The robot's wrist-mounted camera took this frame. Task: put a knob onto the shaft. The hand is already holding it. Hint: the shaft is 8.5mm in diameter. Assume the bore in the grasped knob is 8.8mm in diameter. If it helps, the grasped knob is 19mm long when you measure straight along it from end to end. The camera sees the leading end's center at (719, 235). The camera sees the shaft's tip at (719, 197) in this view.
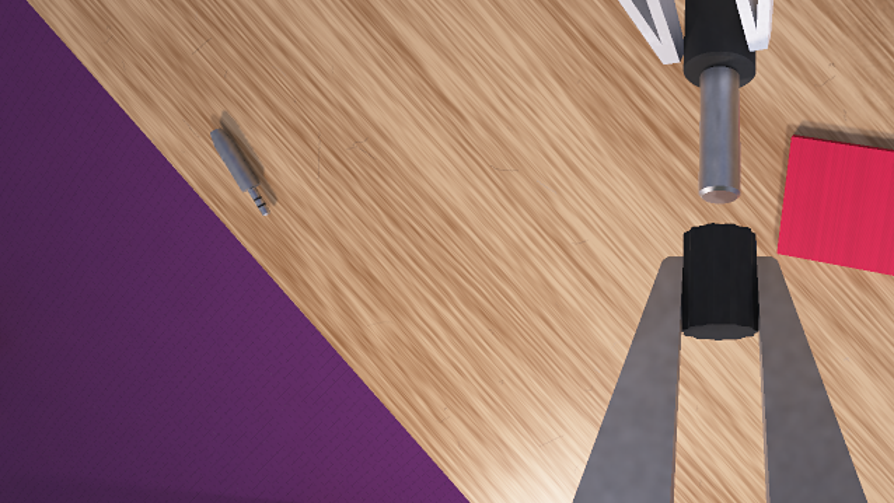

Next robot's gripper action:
It's lined up and straight, so push it straight on.
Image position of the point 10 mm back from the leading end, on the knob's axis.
(719, 285)
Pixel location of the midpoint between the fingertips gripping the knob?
(719, 263)
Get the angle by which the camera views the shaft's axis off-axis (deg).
68 degrees
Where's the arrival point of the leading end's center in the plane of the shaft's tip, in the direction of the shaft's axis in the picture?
(719, 197)
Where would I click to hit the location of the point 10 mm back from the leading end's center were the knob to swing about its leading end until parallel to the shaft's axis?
(719, 285)
